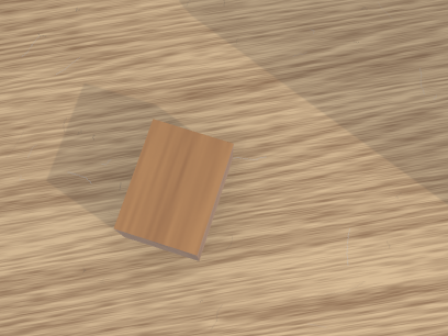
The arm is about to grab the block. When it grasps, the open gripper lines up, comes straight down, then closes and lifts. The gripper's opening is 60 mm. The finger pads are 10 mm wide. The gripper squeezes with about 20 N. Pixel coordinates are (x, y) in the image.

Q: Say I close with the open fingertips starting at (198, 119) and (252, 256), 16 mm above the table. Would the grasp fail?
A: Yes
